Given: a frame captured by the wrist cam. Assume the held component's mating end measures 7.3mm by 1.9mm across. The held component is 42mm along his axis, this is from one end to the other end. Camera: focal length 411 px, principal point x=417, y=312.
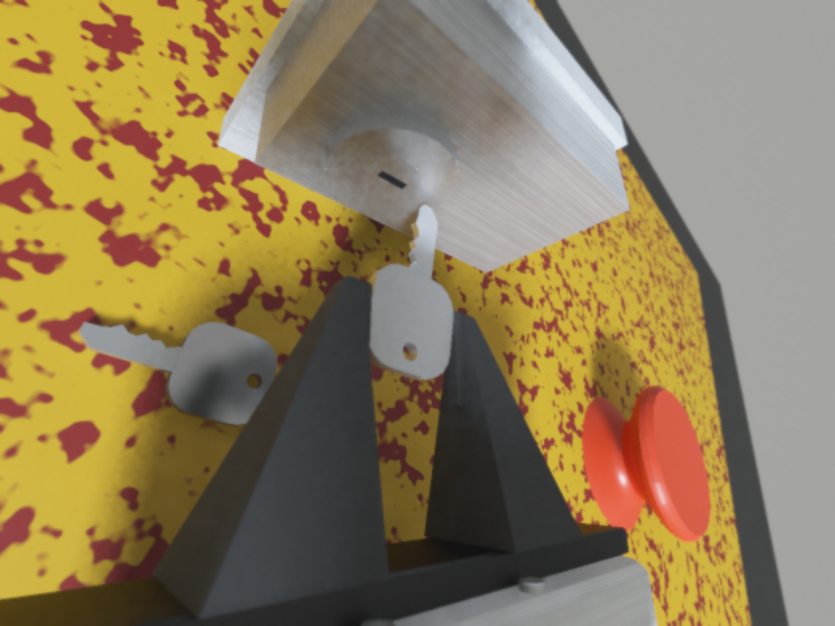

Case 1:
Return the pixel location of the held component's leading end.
x=425, y=207
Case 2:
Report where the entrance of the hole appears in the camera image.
x=392, y=180
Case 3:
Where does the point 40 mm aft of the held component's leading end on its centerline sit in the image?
x=404, y=364
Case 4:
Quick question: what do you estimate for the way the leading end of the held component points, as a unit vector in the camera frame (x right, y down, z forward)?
[0.12, -0.92, 0.36]
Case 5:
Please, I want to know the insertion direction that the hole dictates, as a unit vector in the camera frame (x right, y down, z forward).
[-0.02, -0.93, 0.37]
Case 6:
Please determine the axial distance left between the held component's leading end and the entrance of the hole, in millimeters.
2 mm
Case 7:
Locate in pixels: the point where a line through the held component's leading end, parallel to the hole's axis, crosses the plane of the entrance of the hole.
x=425, y=201
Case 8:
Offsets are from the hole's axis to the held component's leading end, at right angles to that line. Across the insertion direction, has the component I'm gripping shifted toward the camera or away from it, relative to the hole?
It has shifted away from the camera.
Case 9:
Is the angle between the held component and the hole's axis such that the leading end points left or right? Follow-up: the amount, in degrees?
Right, 7.9°
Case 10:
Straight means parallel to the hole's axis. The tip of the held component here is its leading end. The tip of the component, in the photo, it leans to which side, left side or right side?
right
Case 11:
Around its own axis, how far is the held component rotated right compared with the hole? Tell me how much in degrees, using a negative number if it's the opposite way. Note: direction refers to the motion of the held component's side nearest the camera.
-1.6
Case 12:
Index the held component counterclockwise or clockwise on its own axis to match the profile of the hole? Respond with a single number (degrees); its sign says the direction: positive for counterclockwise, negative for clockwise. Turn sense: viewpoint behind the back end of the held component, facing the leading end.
-1.6
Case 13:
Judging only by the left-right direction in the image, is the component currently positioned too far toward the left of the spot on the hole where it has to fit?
No
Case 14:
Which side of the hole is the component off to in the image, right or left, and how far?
Right, 8 mm
